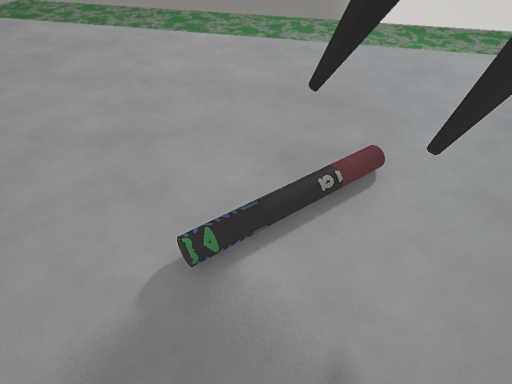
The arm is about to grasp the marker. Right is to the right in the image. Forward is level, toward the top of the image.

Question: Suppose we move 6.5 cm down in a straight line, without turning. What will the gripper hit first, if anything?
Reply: The table
